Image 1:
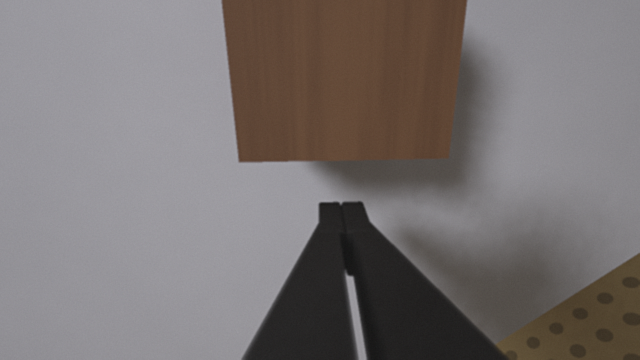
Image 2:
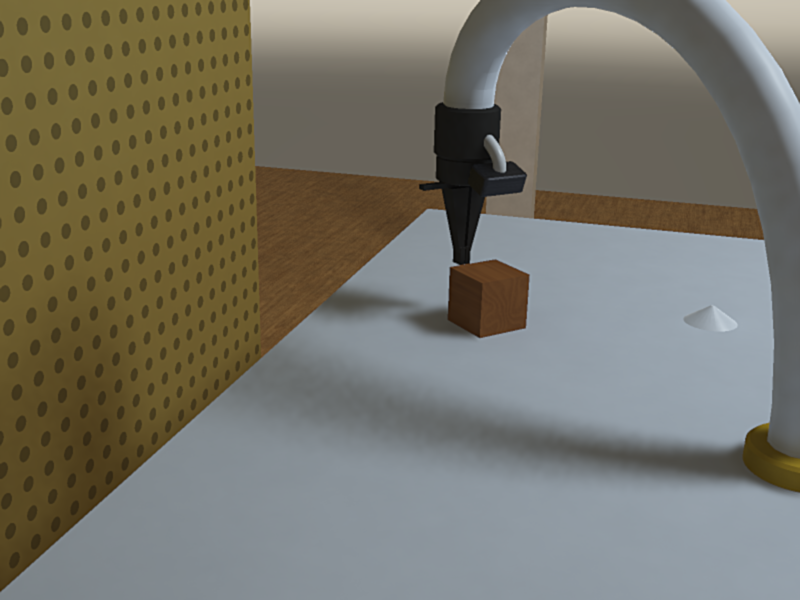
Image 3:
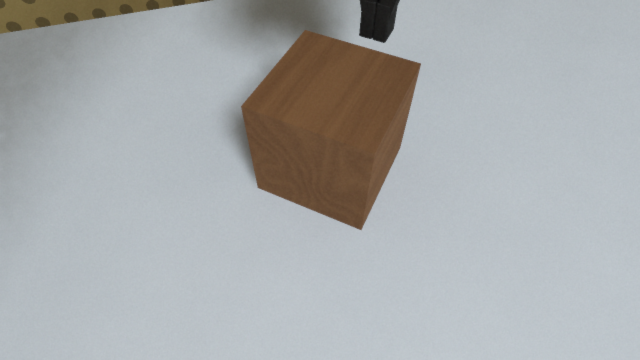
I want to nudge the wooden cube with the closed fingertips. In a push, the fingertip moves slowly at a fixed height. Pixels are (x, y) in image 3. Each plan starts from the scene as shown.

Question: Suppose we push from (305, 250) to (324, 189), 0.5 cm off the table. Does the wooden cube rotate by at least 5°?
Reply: No.

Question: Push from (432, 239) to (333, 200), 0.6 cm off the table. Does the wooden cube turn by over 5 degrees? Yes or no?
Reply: Yes

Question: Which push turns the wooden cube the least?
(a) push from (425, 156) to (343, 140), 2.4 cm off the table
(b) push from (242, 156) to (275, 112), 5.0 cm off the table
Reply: (a)

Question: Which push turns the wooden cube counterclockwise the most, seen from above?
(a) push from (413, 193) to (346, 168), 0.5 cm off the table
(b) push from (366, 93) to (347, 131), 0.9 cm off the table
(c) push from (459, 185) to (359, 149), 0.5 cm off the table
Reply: (c)
